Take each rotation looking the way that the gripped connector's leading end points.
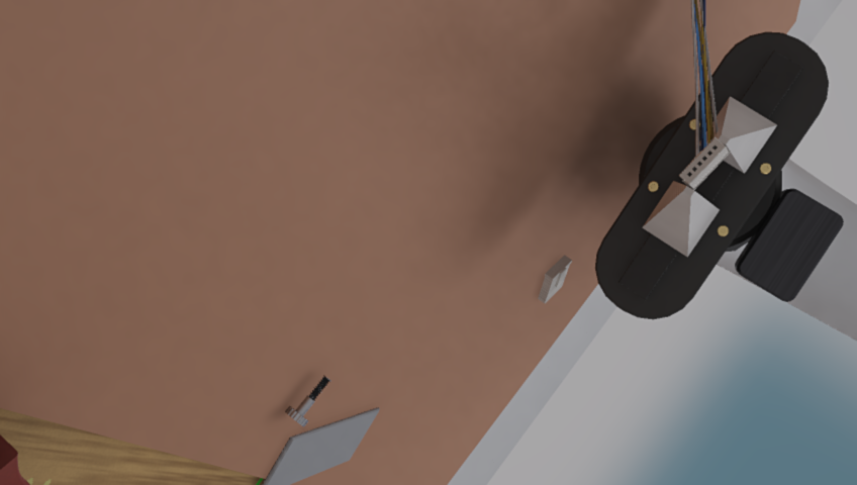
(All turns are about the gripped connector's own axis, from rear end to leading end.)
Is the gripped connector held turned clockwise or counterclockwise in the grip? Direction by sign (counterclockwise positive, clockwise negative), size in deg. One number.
10
